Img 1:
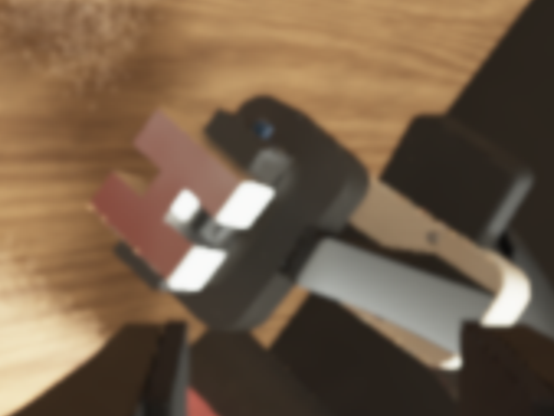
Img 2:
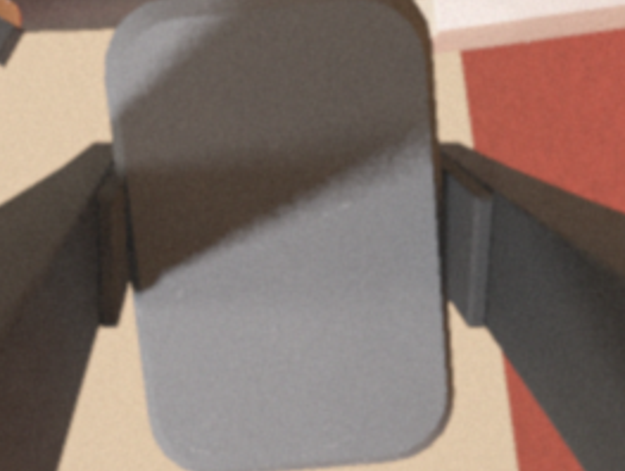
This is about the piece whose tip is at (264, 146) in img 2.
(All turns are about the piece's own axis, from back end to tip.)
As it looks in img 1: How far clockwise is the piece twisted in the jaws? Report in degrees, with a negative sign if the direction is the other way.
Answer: 6.2
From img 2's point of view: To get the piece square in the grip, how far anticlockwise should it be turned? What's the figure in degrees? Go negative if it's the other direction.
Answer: -6.2
